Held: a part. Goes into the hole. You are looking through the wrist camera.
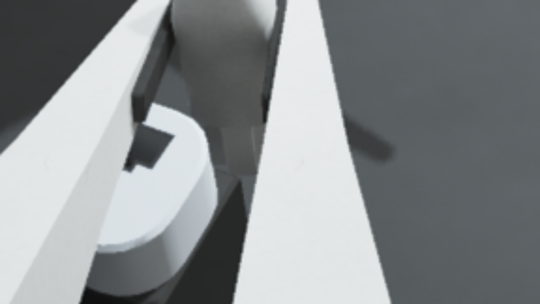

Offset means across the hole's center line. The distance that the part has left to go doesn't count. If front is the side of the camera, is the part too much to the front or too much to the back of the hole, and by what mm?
Too much to the front, 19 mm.

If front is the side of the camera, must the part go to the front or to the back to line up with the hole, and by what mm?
To the back, 19 mm.

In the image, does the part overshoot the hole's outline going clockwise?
No.

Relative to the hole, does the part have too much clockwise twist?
No.

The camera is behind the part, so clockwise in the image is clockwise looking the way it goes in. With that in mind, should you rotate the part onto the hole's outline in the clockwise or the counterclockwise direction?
Rotate it in the clockwise direction.

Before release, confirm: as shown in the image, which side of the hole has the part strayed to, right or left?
Right

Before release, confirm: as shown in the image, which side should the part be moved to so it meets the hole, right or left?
Left

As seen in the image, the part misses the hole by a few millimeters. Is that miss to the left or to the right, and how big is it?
To the right, 20 mm
